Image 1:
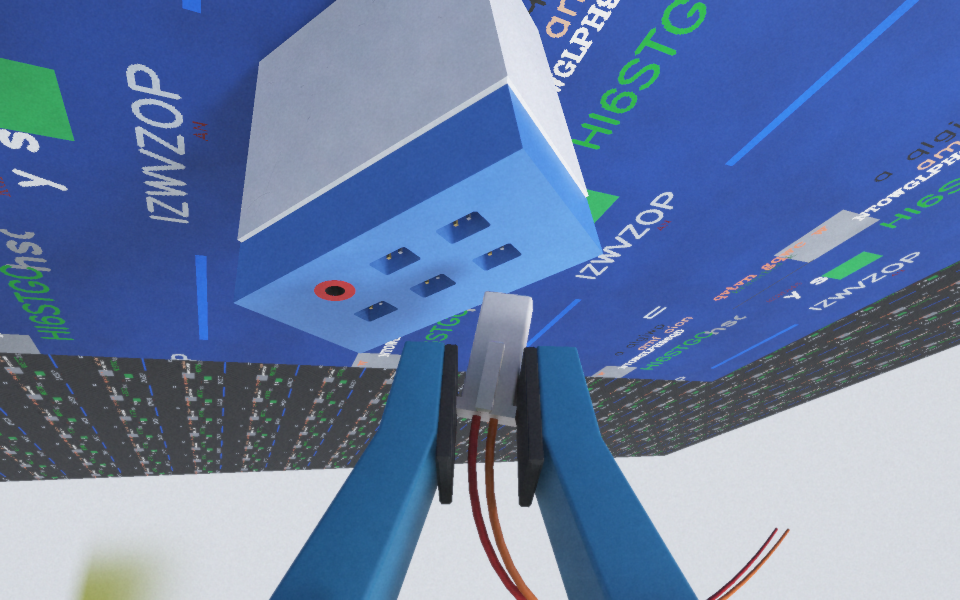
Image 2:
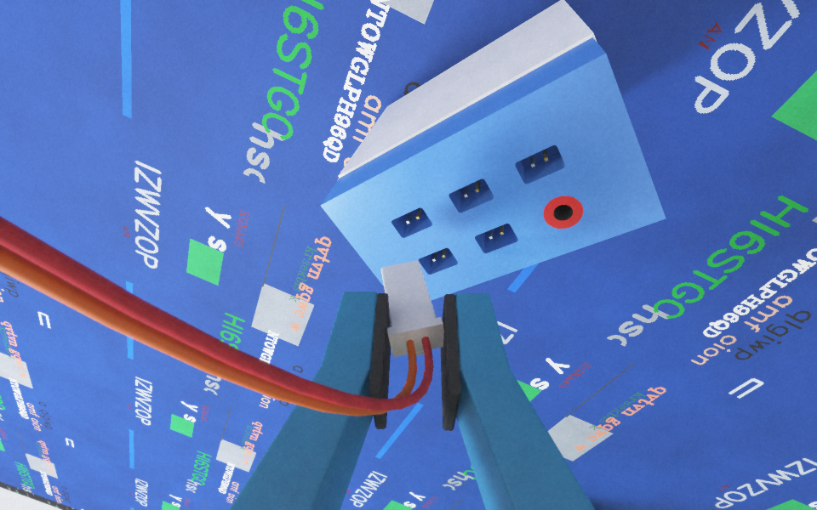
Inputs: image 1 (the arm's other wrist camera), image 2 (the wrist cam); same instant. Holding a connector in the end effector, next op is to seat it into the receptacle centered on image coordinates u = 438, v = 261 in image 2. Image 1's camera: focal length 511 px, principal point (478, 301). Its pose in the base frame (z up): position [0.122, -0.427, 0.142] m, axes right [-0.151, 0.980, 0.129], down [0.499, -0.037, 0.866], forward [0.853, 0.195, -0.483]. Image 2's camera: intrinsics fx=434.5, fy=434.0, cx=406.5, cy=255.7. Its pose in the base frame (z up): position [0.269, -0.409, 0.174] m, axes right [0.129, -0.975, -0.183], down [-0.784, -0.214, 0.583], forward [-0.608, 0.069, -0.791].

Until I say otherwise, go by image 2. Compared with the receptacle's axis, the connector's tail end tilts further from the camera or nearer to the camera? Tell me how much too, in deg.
nearer, 7°
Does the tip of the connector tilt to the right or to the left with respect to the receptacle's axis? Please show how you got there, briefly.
Tip at (401, 272)
20 mm back along its center line: (415, 330)
If it were straight, that would be at (381, 334)
The difference has a component of 31.4 px to the right
At about 5.08 px/mm, that's 31.4 / 5.08 = 6.2 mm
Its tail end leans asin(6.2 / 20) = 18° that way, so its tip points to the left
Answer: left
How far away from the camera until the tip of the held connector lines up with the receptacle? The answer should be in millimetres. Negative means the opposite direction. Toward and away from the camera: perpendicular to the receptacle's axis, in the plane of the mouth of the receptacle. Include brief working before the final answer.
Image 2: tip at (401, 272), receptacle at (438, 261)
Image 1: tip at (509, 299), receptacle at (463, 228)
Let g be the gap along the axis, d the offset away from image 2's camera, and s the offset to the right in image 2
s ≈ -8.1 mm
In image 2 it looks 4.3 mm out along the axis: 0.61 g + 0.79 d + 0.05 s = 4.3
In image 1 it looks 14.5 mm out along the axis: 0.8 g - 0.58 d - 0.16 s = 14.5
Solving: g = 13.3 mm, d = -4.4 mm
Answer: +4.4
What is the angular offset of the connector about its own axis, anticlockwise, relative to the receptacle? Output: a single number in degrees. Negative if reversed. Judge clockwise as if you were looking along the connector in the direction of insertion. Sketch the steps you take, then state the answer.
Across its tip, its midline runs from (382, 276) to (420, 268)
Matched to the receptacle, that would run from (385, 282) to (417, 262)
So it's rolled about 25° clockwise
Answer: -25
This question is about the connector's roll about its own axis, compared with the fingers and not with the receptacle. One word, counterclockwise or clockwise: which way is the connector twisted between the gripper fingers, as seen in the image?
counterclockwise
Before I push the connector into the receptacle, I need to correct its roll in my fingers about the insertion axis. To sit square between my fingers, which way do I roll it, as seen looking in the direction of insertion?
Clockwise
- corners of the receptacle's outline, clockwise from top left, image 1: (434, 231), (475, 210), (491, 225), (451, 244)
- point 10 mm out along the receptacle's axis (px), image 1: (469, 272)
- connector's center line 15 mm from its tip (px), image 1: (494, 373)
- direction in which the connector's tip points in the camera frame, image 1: [0.20, -0.88, 0.43]
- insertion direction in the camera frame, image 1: [-0.13, -0.87, 0.48]
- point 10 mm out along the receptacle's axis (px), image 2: (432, 285)
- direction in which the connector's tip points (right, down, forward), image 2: [-0.15, -0.54, 0.83]
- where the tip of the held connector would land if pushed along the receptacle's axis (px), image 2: (411, 240)
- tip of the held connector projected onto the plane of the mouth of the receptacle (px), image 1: (498, 242)
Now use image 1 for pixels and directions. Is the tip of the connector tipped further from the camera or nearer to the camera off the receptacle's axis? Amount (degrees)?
nearer, 1°
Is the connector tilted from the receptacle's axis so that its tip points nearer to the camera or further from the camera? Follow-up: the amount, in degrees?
nearer, 1°
